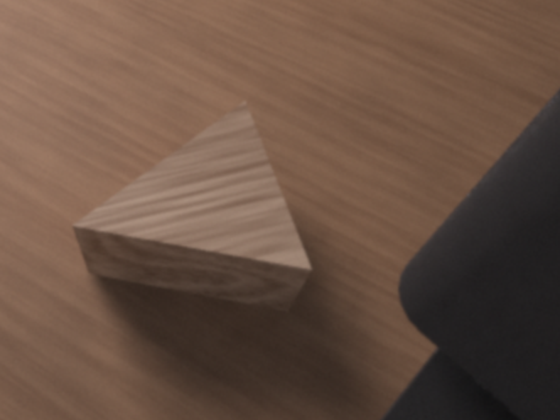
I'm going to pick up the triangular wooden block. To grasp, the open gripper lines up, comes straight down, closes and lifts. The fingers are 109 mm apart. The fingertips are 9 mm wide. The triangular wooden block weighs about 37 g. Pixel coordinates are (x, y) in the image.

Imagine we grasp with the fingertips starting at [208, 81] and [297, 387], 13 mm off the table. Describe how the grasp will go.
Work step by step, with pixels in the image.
Way in: clear.
The fingers overlap it by 24 mm from their tips.
Width at the pads: 55 mm
Once gripped, the pads press on it head-on.
Weight: about 37 g
Center of mass: [206, 221], 17 mm horizontally from the middle of where it's gripped
The pads can hold that.
Answer: It's held firmly, and lifts cleanly.
